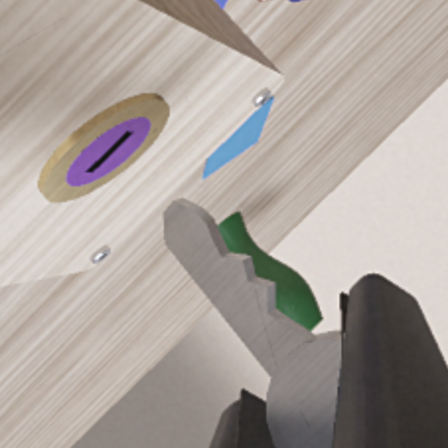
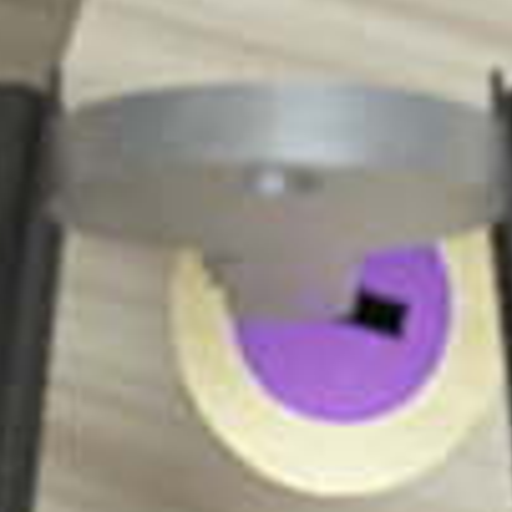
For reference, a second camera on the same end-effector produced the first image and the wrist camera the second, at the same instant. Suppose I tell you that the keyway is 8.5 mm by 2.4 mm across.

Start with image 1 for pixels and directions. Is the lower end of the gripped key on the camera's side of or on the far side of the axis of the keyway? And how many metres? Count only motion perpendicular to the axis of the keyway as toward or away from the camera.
Camera's side, 0.0040 m

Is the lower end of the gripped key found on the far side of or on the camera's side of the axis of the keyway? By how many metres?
Camera's side, 0.0040 m

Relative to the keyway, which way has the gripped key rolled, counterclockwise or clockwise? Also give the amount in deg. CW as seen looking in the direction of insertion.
Counterclockwise, 16 degrees

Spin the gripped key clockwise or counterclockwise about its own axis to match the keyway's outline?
Clockwise

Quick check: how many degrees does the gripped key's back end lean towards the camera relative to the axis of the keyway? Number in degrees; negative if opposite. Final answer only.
0
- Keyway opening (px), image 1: (109, 151)
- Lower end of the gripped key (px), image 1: (172, 204)
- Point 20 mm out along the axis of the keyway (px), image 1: (196, 260)
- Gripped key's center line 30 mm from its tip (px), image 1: (320, 387)
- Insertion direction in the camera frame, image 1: [-0.66, -0.70, 0.27]
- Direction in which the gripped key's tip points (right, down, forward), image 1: [-0.66, -0.70, 0.27]
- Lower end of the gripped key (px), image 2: (276, 302)
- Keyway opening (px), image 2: (340, 302)
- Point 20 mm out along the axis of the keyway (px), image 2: (350, 242)
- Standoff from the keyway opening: 0.0130 m
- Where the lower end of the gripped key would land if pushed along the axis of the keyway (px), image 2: (276, 336)
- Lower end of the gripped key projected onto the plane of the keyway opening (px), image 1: (115, 134)
